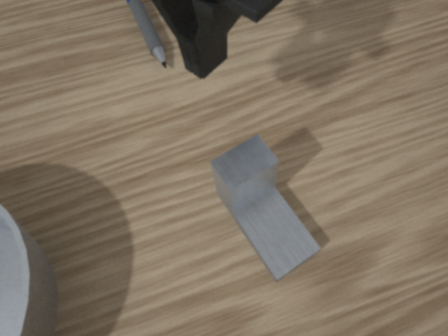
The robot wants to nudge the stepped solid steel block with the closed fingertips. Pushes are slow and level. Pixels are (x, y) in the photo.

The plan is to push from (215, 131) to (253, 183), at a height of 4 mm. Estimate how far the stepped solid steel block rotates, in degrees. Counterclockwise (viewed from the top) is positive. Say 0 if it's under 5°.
-13

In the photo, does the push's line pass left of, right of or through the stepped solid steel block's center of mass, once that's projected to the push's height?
Right of it

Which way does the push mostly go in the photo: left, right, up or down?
down
